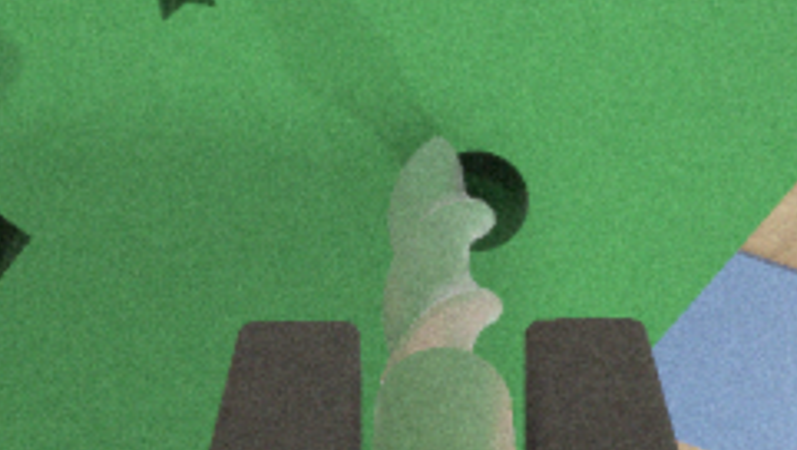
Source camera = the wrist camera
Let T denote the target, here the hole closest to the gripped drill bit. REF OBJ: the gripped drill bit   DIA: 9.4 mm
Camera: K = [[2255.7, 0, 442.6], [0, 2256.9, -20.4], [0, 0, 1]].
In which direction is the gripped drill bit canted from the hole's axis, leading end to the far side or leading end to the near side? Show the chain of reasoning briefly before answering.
Leading end at (441, 184)
50 mm back along its center line: (442, 380)
If it were straight, that would be at (443, 413)
The difference has a component of 33.4 px to the near side
At about 12.99 px/mm, that's 33.4 / 12.99 = 2.6 mm
Its rear end leans asin(2.6 / 50) = 3° that way, so its leading end points to the far side
Answer: Far side
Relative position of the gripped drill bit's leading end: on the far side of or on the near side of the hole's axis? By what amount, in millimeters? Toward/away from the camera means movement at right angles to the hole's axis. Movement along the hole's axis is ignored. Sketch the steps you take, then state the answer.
Leading end at (441, 184), hole at (475, 201)
Gap along the axis ≈ 2.9 mm
Pushed straight in, it lands at (441, 175)
Its miss has a component of 27.7 px to the near side
Scale that way ≈ 10.06 px/mm
Offset = 27.7 / 10.06 = 2.8 mm
Answer: 2.8 mm to the near side
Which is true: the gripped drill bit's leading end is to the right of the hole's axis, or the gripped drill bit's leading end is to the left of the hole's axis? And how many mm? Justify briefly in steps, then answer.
Leading end at (441, 184), hole at (475, 201)
Gap along the axis ≈ 2.9 mm
Pushed straight in, it lands at (441, 175)
Its miss has a component of 33.5 px left
Scale that way ≈ 10.59 px/mm
Offset = 33.5 / 10.59 = 3.2 mm
Answer: 3.2 mm left
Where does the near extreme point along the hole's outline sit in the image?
(474, 150)
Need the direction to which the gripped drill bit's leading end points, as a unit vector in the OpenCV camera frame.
[0.00, -0.19, 0.98]
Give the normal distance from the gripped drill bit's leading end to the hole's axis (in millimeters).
4.2
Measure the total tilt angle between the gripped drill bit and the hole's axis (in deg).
3
